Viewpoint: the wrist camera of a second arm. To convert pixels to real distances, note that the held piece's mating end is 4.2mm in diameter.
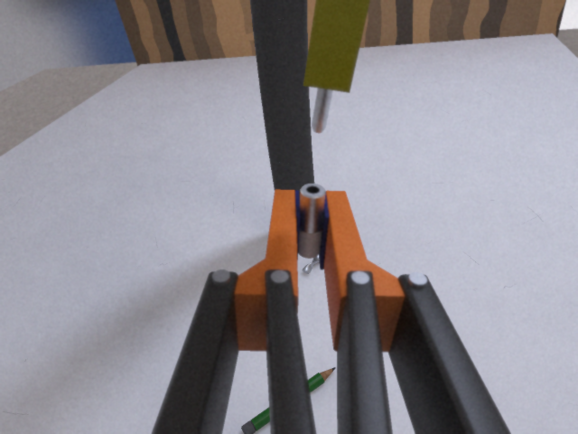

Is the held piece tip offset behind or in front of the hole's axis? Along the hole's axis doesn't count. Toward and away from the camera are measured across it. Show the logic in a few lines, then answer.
Tip at (317, 131), hole at (313, 189)
Gap along the axis ≈ 21.4 mm
Pushed straight in, it lands at (313, 191)
Its miss has a component of 1.8 px toward the viewer
Scale that way ≈ 1.79 px/mm
Offset = 1.8 / 1.79 = 1.0 mm
Answer: In front
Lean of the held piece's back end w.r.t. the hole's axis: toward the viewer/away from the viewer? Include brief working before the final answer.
Tip at (317, 131)
30 mm back along its center line: (338, 19)
If it were straight, that would be at (326, 18)
The difference has a component of 1.0 px away from the viewer
At about 1.02 px/mm, that's 1.0 / 1.02 = 1.0 mm
Its back end leans asin(1.0 / 30) = 2° that way, so its tip points toward the viewer
Answer: Away
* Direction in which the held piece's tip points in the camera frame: [-0.13, 0.79, 0.61]
